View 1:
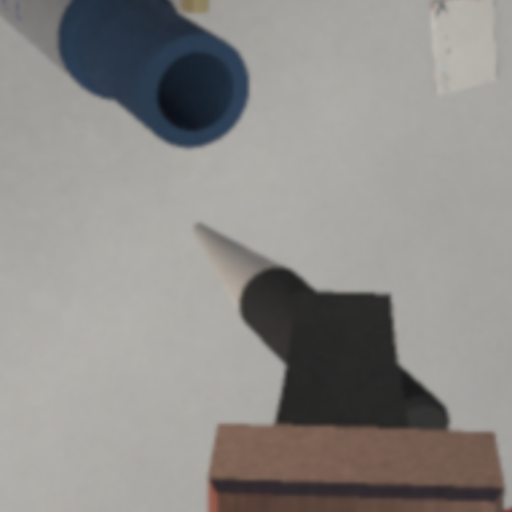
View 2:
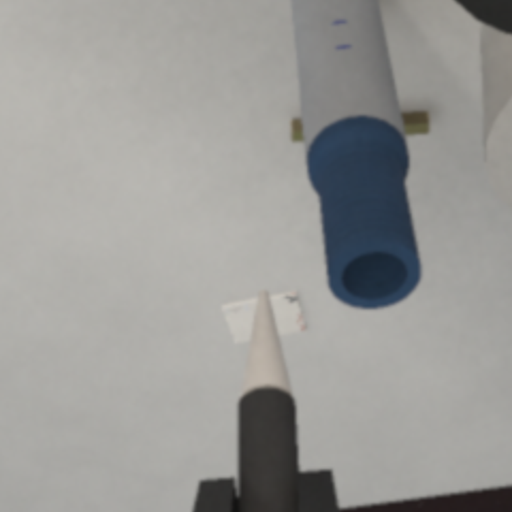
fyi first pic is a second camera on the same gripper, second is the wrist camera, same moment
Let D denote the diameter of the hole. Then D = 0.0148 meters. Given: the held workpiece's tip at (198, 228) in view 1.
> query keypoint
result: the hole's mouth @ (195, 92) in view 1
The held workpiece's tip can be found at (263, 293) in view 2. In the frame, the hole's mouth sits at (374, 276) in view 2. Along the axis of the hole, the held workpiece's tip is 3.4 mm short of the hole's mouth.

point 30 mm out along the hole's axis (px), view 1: (265, 141)
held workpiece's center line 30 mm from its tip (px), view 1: (266, 294)
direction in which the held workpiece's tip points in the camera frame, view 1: [-0.47, -0.34, 0.81]
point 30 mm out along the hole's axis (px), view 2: (389, 377)
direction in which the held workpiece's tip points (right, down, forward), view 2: [-0.03, -0.75, 0.66]
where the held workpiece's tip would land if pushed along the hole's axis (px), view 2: (263, 282)
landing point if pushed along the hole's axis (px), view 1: (191, 222)

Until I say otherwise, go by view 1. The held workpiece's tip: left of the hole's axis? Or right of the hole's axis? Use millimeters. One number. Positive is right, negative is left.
-2.1

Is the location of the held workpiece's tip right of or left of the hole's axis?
left

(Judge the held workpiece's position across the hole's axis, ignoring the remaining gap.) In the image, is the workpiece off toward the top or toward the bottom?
Bottom

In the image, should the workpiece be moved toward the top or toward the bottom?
Top

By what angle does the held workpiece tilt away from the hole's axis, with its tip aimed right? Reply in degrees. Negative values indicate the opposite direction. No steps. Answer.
0

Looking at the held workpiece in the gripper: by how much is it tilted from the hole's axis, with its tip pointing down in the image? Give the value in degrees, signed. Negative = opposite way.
-1

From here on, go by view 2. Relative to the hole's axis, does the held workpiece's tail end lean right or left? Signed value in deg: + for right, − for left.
-1

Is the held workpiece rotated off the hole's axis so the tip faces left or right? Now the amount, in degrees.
right, 1°
